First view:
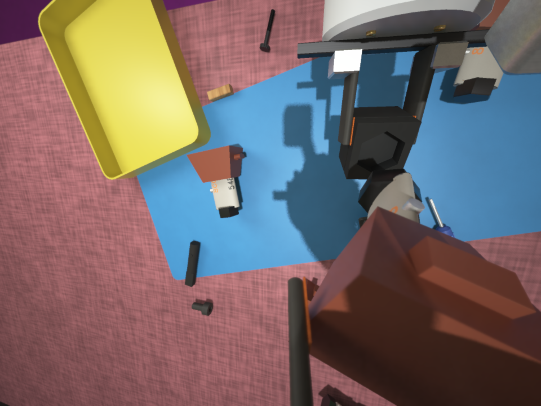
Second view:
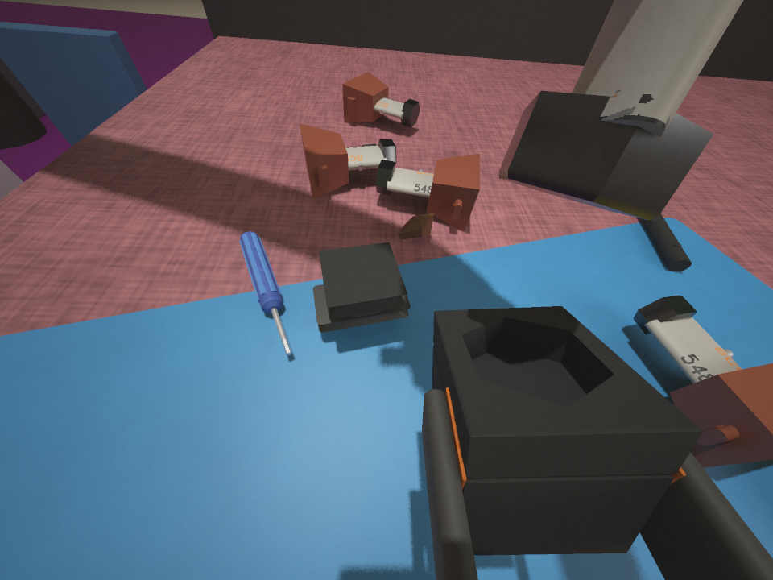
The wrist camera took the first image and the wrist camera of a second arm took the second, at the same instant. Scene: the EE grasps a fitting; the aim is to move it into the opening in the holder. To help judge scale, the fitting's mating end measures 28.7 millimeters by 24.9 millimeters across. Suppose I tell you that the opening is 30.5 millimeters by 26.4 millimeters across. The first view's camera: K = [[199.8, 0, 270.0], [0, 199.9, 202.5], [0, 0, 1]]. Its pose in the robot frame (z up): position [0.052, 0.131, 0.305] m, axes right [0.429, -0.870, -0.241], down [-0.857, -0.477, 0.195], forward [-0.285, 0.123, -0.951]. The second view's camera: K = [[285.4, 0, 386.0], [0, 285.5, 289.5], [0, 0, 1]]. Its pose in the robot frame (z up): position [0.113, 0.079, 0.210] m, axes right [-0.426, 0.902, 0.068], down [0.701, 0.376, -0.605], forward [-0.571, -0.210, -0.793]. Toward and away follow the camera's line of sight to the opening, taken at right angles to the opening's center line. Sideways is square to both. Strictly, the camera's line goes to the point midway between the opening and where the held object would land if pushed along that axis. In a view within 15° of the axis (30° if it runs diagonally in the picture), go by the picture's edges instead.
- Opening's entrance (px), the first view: (380, 154)
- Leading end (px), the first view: (387, 188)
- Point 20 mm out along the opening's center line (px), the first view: (390, 168)
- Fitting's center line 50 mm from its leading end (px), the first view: (387, 257)
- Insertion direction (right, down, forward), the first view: [0.12, -0.62, 0.77]
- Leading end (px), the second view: (564, 196)
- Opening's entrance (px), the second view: (529, 352)
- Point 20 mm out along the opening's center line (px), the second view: (546, 268)
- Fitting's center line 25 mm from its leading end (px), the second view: (648, 33)
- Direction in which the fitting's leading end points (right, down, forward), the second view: [-0.26, 0.87, 0.42]
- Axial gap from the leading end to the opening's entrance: 32 mm
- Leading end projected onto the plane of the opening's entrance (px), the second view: (534, 336)
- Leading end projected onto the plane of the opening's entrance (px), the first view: (372, 161)
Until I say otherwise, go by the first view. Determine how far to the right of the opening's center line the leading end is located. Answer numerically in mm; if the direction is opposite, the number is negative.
-6
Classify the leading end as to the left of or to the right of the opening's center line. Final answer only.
Left
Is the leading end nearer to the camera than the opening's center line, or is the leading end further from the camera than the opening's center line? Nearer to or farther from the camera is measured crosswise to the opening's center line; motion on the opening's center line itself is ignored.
Further
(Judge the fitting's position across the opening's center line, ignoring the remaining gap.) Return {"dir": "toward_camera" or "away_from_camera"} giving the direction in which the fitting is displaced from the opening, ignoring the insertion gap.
{"dir": "away_from_camera"}
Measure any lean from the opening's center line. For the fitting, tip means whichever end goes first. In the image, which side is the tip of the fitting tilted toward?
Right
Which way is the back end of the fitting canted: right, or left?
It's canted left.
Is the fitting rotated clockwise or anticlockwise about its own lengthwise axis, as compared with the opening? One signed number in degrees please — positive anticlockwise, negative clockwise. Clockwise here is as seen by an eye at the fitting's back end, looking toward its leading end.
-14
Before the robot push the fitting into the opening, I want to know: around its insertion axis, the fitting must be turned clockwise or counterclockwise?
Counterclockwise
